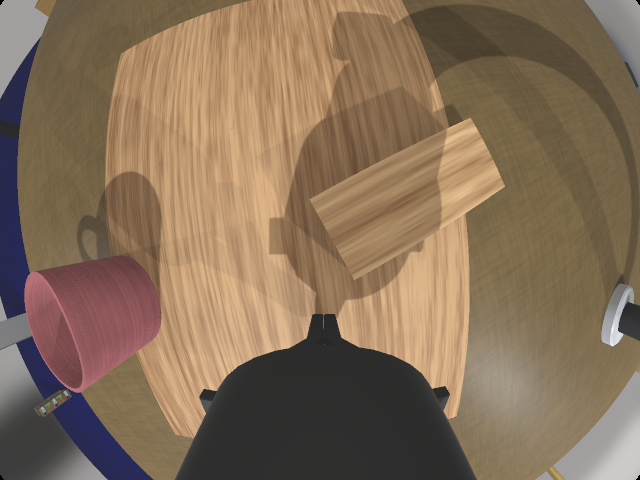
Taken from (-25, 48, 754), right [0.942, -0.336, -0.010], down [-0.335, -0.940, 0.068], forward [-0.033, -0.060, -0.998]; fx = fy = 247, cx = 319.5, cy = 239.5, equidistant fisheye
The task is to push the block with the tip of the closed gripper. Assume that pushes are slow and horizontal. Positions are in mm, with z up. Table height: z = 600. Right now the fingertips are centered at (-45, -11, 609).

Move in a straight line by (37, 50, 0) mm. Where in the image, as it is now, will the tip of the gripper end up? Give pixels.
(354, 228)

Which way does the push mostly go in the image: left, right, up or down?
up

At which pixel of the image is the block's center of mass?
(412, 192)

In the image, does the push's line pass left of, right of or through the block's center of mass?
Left of it

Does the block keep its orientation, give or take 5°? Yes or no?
No
